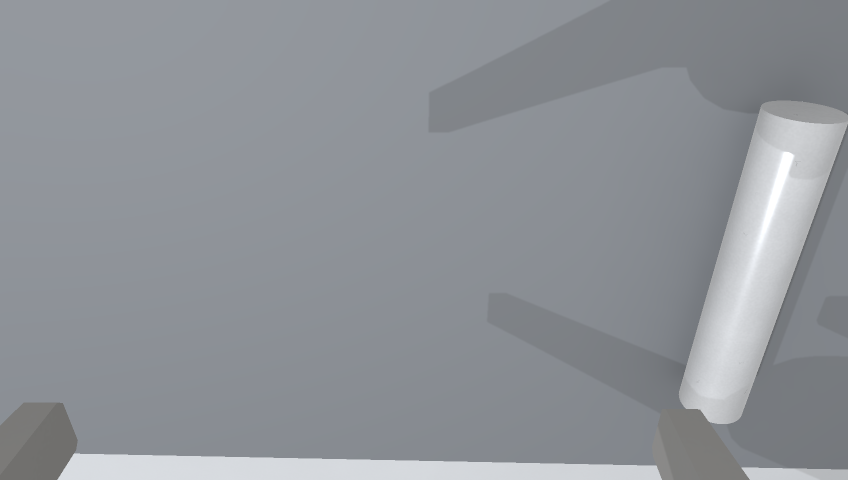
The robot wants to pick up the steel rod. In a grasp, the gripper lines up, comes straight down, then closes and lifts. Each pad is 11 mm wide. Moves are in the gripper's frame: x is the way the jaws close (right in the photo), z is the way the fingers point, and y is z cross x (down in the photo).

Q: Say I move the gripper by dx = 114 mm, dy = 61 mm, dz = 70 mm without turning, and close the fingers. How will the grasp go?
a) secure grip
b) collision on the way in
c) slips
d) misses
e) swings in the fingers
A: d
